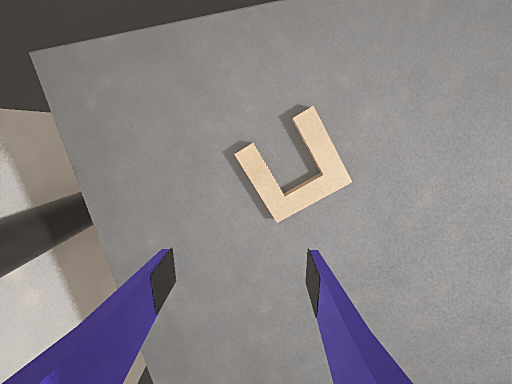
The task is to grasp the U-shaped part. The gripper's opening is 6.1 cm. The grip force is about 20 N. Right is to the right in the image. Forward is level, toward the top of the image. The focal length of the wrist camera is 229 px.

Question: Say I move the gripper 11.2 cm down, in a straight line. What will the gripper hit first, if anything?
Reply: Nothing

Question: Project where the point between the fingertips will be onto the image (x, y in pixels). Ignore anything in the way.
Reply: (251, 196)

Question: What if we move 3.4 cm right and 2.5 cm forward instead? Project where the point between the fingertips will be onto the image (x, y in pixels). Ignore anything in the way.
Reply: (317, 215)

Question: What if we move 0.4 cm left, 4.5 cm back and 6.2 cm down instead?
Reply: (243, 270)
